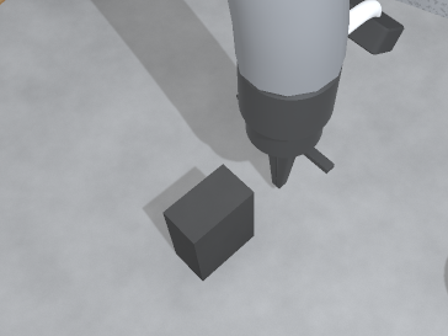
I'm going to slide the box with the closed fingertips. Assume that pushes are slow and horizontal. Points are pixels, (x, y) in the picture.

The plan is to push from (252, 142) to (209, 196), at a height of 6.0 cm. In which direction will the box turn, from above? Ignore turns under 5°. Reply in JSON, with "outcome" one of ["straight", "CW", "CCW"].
{"outcome": "CCW"}
